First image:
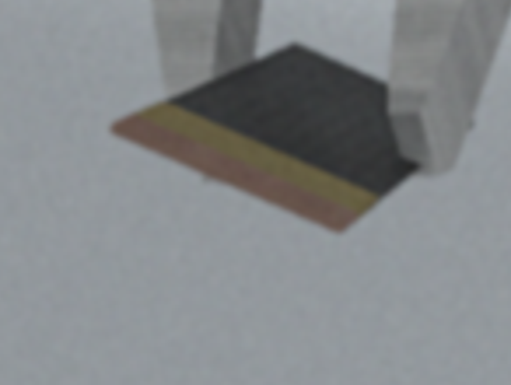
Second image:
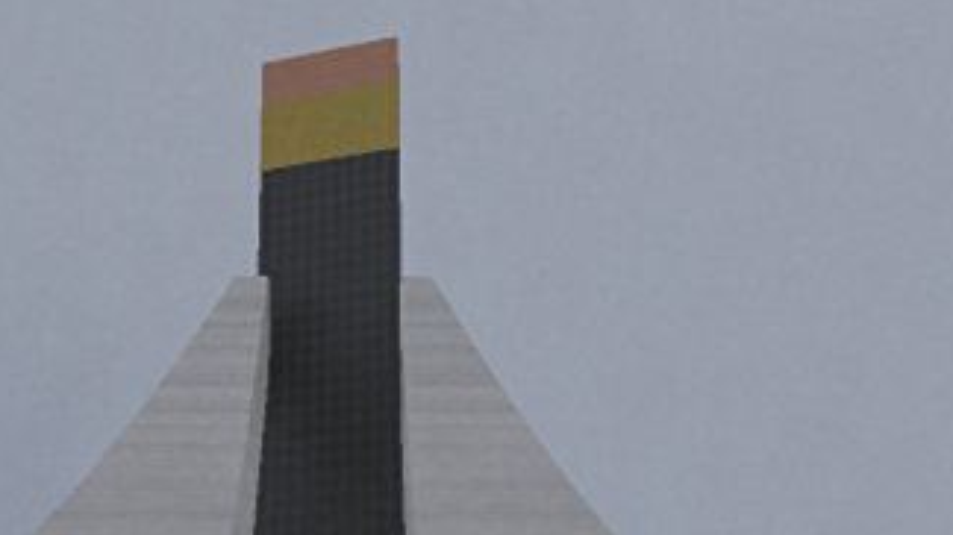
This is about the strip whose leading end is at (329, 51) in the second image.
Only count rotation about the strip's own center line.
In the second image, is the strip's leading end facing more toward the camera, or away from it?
Away
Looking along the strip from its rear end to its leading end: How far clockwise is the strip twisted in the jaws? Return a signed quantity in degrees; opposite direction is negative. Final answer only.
-26
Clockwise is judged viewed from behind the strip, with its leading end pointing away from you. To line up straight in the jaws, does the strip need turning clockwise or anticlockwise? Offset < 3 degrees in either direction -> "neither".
Clockwise
